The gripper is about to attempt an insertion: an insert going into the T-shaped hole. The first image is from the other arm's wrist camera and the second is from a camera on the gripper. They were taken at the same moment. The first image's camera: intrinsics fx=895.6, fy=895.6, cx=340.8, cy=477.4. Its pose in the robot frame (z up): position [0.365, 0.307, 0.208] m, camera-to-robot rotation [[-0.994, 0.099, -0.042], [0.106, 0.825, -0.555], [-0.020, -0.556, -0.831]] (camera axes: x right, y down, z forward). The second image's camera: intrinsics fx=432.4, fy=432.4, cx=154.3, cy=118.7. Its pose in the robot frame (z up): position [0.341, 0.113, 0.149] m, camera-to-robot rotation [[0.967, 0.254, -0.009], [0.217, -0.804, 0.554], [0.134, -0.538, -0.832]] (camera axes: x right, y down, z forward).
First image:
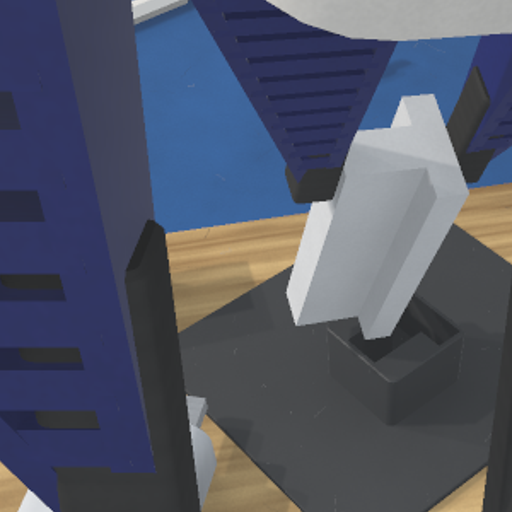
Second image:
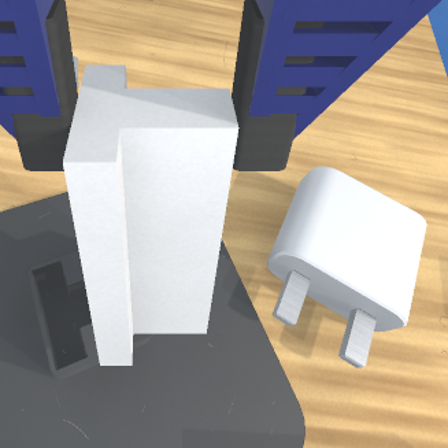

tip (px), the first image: (334, 302)
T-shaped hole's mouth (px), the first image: (395, 328)
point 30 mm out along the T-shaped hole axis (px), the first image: (398, 246)
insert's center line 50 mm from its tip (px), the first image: (379, 190)
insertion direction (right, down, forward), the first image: [0.02, 0.56, 0.83]
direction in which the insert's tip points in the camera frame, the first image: [-0.20, 0.31, 0.93]
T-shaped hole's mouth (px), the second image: (90, 299)
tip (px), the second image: (154, 312)
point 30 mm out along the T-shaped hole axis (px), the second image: (91, 273)
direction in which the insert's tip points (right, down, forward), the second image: [0.00, 0.78, 0.62]
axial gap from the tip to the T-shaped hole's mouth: 11.3 mm
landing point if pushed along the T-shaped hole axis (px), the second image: (149, 319)
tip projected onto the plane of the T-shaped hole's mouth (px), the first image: (335, 331)
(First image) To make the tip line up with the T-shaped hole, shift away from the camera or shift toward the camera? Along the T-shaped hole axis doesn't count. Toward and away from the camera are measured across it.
away
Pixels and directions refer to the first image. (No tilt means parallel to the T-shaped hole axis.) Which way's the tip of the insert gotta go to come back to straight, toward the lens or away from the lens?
Toward
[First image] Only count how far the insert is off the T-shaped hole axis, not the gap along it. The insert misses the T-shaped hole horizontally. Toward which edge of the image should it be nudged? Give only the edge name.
right
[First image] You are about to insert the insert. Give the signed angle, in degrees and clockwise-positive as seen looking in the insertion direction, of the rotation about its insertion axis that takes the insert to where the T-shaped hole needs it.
-23°
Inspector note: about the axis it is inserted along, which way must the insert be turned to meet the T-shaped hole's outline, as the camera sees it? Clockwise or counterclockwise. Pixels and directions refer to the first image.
counterclockwise
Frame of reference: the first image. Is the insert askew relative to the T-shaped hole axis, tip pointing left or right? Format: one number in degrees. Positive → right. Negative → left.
-13
